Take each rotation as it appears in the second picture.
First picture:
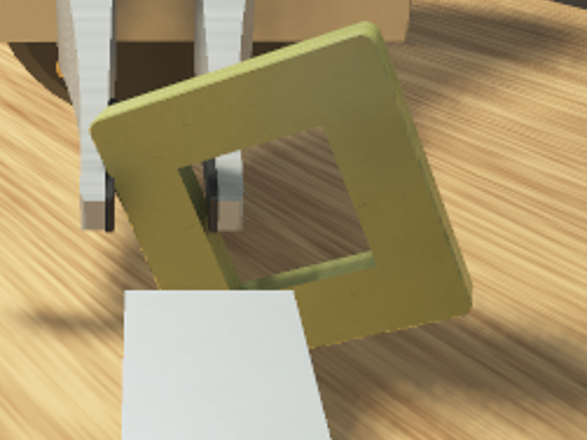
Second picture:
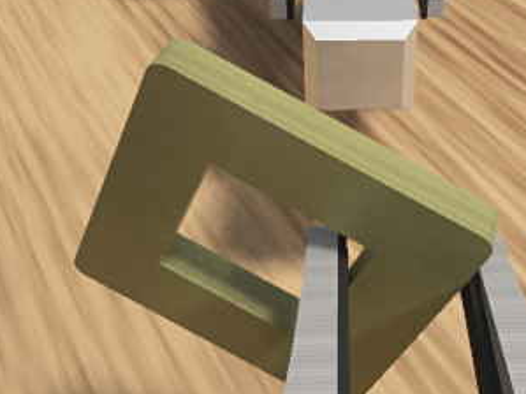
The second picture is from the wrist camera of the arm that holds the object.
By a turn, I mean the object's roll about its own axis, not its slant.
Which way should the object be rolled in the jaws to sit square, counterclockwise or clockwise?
Counterclockwise
